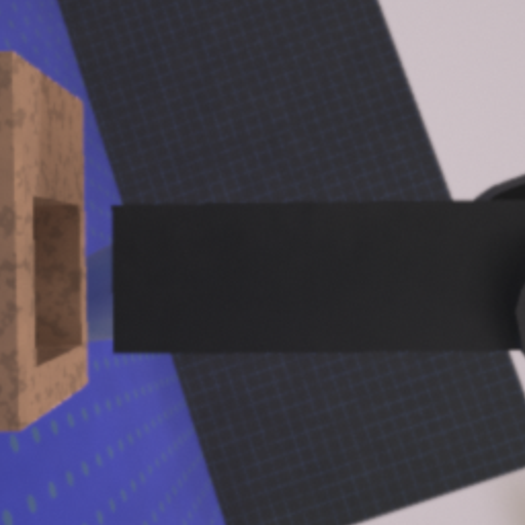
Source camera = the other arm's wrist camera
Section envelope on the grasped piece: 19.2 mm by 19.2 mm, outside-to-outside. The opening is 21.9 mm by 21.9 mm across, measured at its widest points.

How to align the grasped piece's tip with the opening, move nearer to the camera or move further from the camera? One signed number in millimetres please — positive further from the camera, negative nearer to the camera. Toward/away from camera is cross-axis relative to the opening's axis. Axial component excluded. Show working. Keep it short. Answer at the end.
Tip at [127, 276], opening at [59, 278]
Gap along the axis ≈ 9.6 mm
Pushed straight in, it lands at [59, 277]
Its miss has a component of 0.1 px further from the camera
Scale that way ≈ 2.1 px/mm
Offset = 0.1 / 2.1 = 0.0 mm
=> 0.0

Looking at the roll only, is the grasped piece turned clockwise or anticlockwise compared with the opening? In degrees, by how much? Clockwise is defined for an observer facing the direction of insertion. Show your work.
Across its tip, its midline runs from [126, 208] to [127, 344]
Matched to the opening, that would run from [126, 208] to [127, 344]
So it's rolled about 0°
=> 0 degrees

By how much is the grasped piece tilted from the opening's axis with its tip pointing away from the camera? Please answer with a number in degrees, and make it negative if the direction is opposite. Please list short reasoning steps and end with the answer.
Tip at [127, 276]
50 mm back along its center line: [483, 272]
If it were straight, that would be at [483, 270]
The difference has a component of 0.7 px further from the camera
At about 1.9 px/mm, that's 0.7 / 1.9 = 0.4 mm
Its back end leans asin(0.4 / 50) = 0° that way
=> 0

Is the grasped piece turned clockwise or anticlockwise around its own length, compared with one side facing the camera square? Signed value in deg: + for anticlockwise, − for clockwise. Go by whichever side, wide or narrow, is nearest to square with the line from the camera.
2

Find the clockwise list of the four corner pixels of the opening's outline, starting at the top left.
[32, 195], [79, 205], [81, 345], [35, 367]
